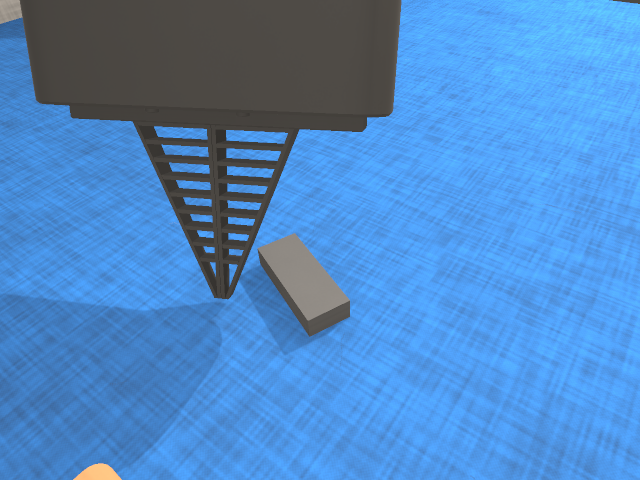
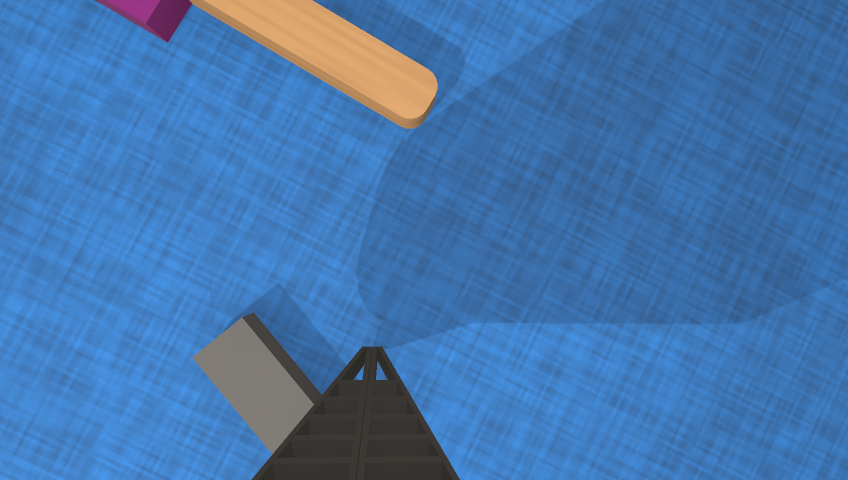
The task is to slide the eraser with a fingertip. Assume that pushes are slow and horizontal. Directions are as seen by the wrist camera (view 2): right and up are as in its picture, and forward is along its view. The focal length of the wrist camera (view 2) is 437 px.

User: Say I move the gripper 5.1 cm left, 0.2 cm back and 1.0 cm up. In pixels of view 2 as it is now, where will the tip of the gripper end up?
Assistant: [217, 324]

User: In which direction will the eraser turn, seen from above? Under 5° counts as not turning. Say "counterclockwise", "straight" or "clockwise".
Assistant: counterclockwise

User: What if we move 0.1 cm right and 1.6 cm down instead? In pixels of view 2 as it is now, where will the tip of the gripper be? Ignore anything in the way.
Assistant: [374, 400]

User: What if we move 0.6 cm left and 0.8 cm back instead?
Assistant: [351, 359]

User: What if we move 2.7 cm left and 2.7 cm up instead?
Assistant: [293, 272]

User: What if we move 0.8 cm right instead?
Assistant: [396, 353]
